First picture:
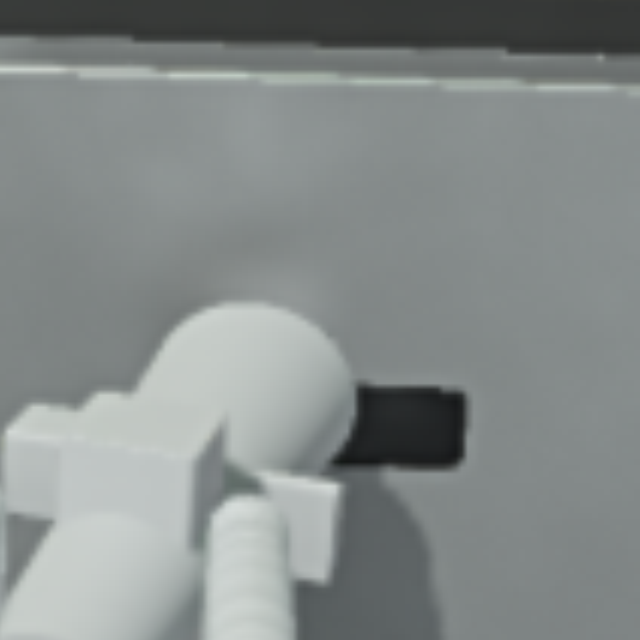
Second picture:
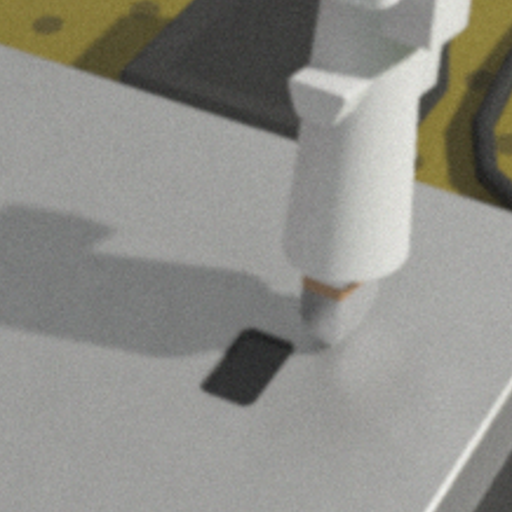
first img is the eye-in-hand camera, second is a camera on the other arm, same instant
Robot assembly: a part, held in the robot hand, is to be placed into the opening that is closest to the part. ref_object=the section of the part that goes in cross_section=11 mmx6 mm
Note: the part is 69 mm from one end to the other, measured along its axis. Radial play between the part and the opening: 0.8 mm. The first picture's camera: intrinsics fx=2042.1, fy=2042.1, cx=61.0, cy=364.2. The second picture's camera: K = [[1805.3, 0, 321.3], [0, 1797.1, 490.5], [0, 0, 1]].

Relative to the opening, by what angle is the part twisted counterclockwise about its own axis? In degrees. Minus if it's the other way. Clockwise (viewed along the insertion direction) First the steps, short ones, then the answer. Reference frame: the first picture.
Across its tip, its midline runs from (247, 343) to (322, 354)
Matched to the opening, that would run from (247, 344) to (322, 352)
So it's rolled about 2° clockwise
Answer: -2
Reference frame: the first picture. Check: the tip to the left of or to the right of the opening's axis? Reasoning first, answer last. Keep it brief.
Tip at (284, 348), opening at (393, 427)
Gap along the axis ≈ 0.9 mm
Pushed straight in, it lands at (284, 345)
Its miss has a component of 96.2 px left
Scale that way ≈ 11.22 px/mm
Offset = 96.2 / 11.22 = 8.6 mm
Answer: left
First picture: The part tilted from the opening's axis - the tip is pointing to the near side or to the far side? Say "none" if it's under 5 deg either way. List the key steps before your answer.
Tip at (284, 348)
50 mm back along its center line: (130, 569)
If it were straight, that would be at (302, 592)
The difference has a component of 36.1 px to the near side
At about 13.75 px/mm, that's 36.1 / 13.75 = 2.6 mm
Its back end leans asin(2.6 / 50) = 3° that way, so its tip points to the far side
Answer: none
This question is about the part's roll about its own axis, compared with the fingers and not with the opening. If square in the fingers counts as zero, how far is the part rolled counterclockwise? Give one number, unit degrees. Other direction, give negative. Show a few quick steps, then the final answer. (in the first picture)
Across its tip, its midline runs from (247, 343) to (322, 354)
Square in the fingers, that would run from (247, 343) to (322, 354)
So it's rolled about 0°
Answer: 0
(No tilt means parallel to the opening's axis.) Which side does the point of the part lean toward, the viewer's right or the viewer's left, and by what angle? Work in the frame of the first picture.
The viewer's right, 13°
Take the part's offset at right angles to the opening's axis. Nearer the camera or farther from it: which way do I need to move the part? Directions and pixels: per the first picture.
Farther from it.
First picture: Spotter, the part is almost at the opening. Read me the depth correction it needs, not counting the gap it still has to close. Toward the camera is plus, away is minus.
-9.3 mm
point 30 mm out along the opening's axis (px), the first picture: (422, 568)
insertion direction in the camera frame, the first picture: [0.08, -0.33, 0.94]
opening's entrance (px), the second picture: (247, 366)
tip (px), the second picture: (335, 329)
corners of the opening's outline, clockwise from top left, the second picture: (246, 326), (296, 344), (248, 408), (197, 388)
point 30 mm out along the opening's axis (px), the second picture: (232, 189)
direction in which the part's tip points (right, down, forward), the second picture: [-0.09, 0.77, 0.63]
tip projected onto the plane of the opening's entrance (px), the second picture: (335, 334)
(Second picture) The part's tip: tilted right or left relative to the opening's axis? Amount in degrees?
left, 7 deg
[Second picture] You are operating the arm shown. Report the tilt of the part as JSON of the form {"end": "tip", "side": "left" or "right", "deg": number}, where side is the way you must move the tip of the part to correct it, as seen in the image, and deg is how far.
{"end": "tip", "side": "right", "deg": 7}
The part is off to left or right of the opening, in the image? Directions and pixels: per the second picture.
Right
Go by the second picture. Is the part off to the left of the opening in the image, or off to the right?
It's off to the right.
